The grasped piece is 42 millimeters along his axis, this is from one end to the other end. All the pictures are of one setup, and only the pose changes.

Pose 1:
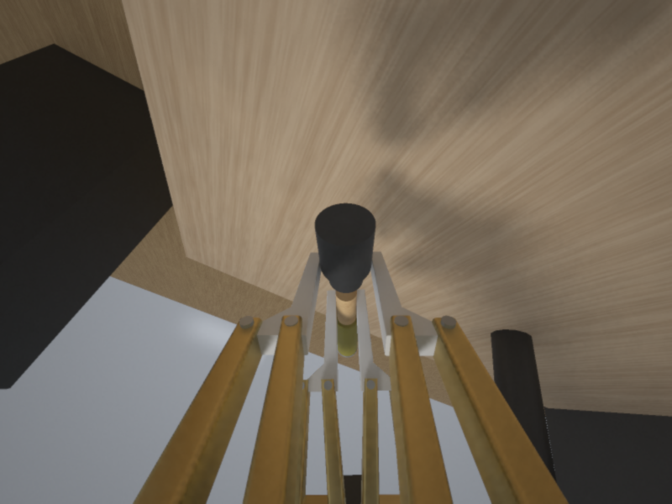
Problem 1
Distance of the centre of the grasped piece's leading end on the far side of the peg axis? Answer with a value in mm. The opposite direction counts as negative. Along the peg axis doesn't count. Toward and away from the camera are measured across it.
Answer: 0.0
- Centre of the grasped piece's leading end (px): [345, 278]
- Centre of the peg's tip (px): [346, 291]
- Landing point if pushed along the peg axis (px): [346, 291]

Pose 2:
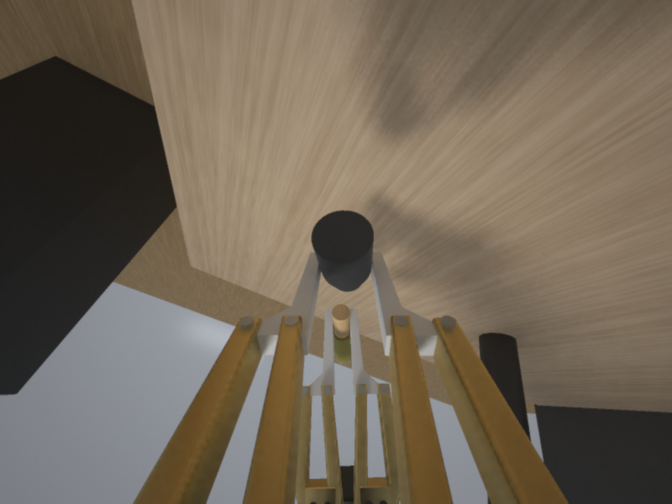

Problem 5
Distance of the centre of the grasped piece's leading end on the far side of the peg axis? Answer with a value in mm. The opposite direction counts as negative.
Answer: -2.5
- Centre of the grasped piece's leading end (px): [347, 275]
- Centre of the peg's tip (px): [340, 312]
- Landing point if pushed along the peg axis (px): [347, 315]

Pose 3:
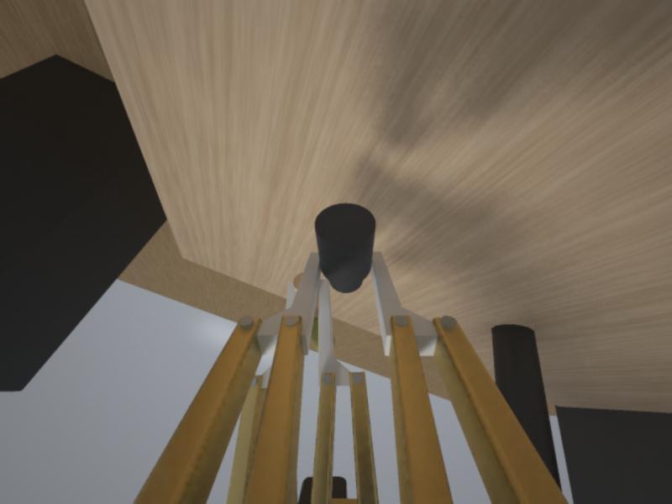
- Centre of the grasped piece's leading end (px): [345, 278]
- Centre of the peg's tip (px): [304, 281]
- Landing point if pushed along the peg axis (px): [346, 278]

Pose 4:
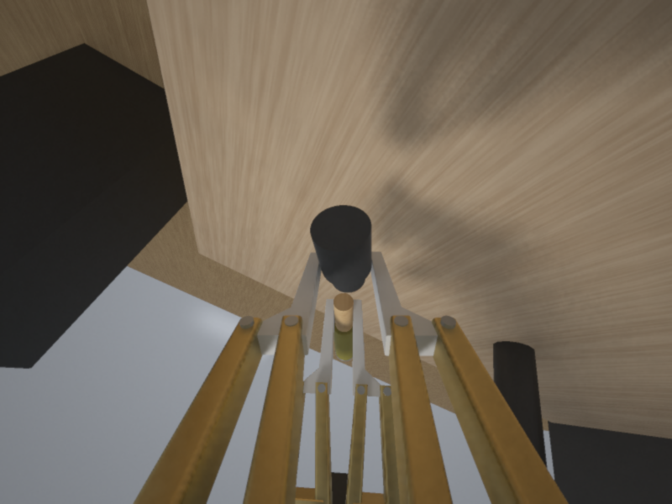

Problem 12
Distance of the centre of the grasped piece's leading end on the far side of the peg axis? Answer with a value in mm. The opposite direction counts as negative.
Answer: 0.1
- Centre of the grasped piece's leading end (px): [348, 277]
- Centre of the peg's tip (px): [343, 301]
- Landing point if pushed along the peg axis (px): [348, 301]

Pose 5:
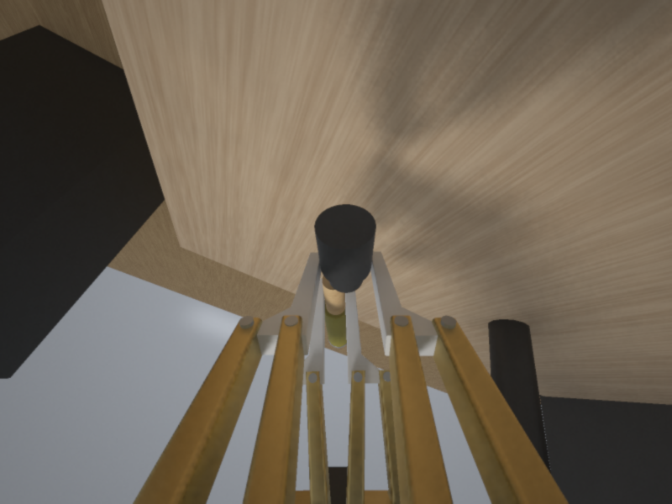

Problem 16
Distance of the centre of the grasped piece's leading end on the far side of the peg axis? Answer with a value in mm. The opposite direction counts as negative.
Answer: -0.3
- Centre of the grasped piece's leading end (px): [345, 277]
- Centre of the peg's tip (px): [333, 279]
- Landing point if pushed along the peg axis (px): [346, 279]

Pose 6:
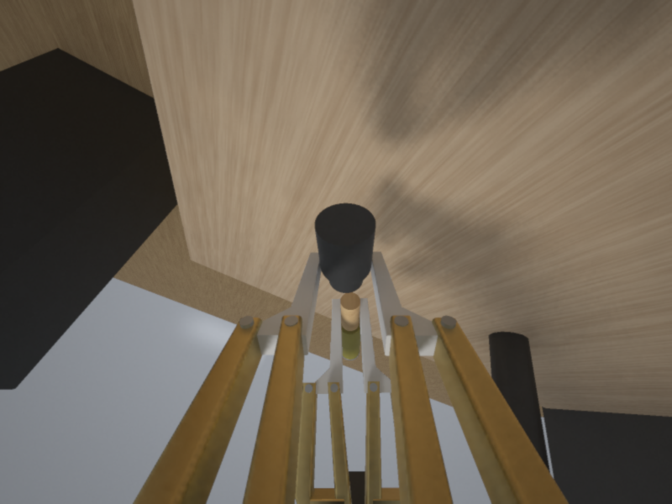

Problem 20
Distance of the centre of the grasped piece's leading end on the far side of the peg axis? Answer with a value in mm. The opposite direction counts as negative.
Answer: -1.6
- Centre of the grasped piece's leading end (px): [345, 278]
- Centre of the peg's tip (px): [350, 300]
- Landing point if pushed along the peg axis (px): [346, 303]

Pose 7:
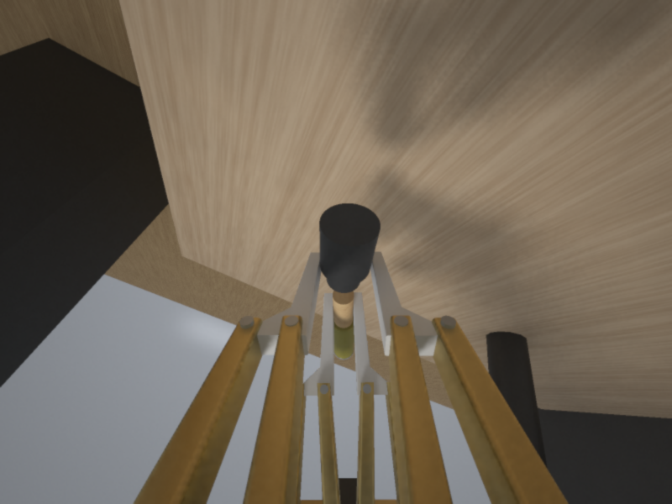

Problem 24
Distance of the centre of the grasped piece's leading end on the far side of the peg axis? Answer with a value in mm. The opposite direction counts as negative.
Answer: 1.9
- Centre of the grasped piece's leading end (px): [343, 278]
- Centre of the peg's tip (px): [343, 294]
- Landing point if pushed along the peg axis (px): [343, 292]

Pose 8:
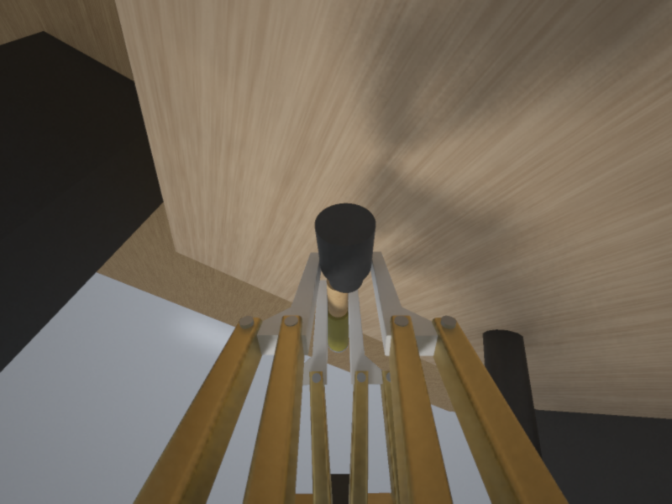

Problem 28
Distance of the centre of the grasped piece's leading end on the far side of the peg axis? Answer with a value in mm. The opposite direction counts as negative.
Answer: -1.3
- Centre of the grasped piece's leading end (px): [345, 278]
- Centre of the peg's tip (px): [337, 281]
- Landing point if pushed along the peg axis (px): [345, 283]
